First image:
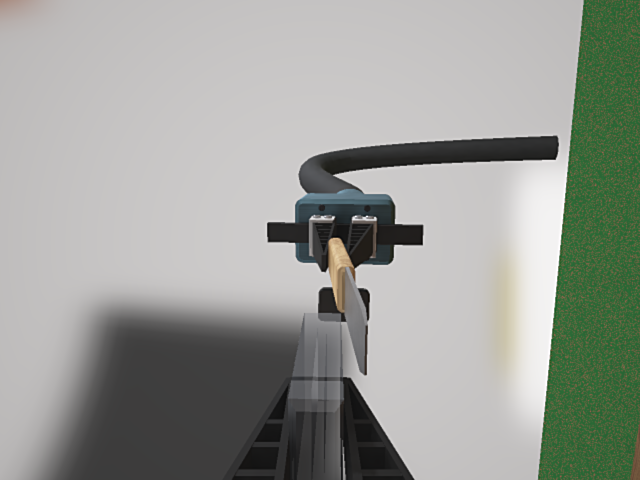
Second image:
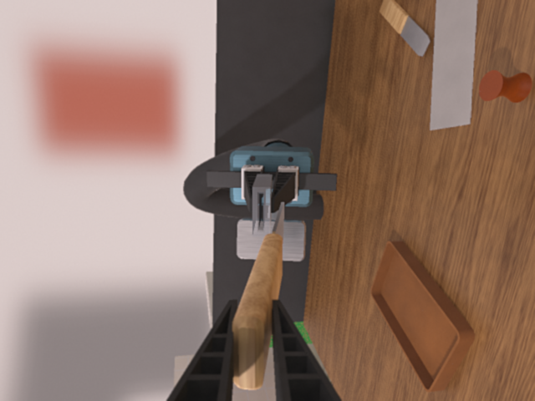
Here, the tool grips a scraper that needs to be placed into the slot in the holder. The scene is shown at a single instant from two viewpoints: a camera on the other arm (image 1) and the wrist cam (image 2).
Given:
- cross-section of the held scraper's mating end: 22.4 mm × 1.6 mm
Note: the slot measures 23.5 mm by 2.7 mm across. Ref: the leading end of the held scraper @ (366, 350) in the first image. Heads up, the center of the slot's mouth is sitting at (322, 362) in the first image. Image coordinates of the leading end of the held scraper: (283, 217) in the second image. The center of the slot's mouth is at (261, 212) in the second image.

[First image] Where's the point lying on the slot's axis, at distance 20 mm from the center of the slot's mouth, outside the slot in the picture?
(324, 335)

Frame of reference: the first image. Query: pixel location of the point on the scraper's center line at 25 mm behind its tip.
(356, 320)

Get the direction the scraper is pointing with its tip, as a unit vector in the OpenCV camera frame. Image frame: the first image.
[0.04, 0.21, -0.98]

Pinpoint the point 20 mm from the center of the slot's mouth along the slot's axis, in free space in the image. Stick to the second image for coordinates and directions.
(259, 222)

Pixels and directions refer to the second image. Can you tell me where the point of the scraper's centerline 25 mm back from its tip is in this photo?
(279, 230)

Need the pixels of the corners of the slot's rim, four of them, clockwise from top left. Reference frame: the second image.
(259, 193), (263, 193), (263, 230), (258, 230)

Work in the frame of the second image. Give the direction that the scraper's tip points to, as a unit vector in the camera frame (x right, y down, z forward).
[0.12, -0.24, 0.96]

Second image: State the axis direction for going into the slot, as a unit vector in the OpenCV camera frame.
[0.04, -0.24, 0.97]

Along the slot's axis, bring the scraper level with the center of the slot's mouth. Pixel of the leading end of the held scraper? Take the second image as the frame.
(283, 213)

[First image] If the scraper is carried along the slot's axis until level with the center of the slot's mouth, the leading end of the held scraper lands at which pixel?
(367, 361)

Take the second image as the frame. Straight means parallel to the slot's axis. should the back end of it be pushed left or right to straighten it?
right

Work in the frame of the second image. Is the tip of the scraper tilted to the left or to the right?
The tip is tilted to the right.

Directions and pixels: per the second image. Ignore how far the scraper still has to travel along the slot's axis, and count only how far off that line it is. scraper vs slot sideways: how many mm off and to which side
14 mm, right

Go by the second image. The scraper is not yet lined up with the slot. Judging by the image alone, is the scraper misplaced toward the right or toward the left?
Toward the right
